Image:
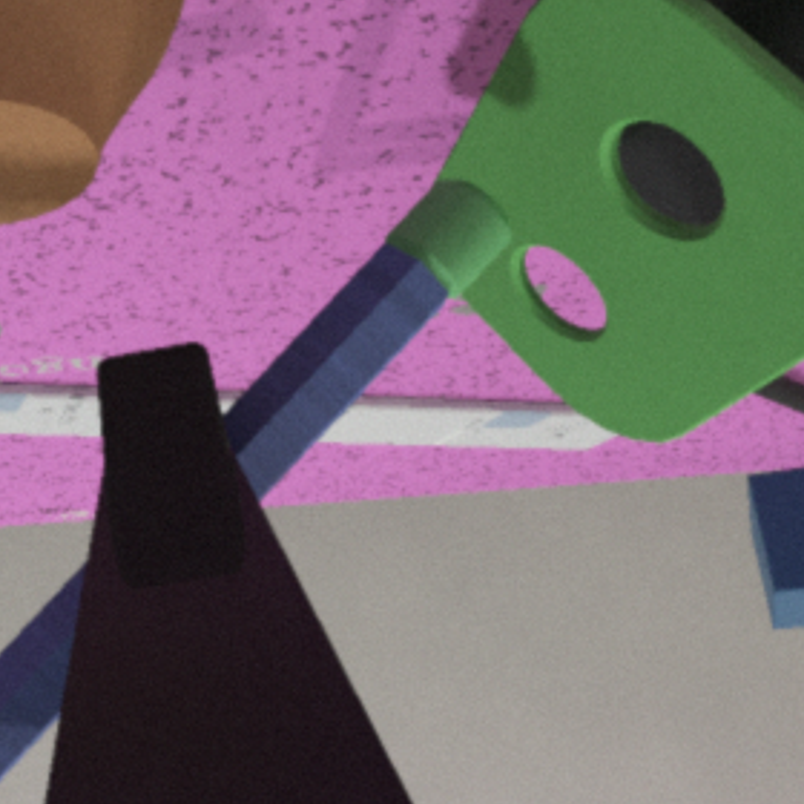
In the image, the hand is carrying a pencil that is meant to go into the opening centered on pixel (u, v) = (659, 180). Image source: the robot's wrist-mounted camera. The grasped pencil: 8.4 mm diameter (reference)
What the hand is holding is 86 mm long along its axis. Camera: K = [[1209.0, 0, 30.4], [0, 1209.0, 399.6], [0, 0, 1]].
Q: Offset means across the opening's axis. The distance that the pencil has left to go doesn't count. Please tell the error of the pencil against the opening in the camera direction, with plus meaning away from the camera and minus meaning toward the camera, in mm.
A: +9.0 mm
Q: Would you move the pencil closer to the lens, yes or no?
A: Yes
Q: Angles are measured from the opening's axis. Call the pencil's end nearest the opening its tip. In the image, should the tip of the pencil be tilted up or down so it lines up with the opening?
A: down
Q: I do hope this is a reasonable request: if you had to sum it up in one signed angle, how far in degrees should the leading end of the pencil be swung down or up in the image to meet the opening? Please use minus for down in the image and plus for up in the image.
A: -9°
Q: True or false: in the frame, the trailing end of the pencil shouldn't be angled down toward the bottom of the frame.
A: True
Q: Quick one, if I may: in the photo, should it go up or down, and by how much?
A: Down, 7.9 mm
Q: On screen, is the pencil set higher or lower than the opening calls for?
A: higher
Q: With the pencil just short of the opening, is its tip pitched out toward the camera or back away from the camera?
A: Out toward the camera
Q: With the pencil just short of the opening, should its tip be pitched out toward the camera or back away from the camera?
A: Back away from the camera
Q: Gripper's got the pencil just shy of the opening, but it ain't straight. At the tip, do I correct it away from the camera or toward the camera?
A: Away
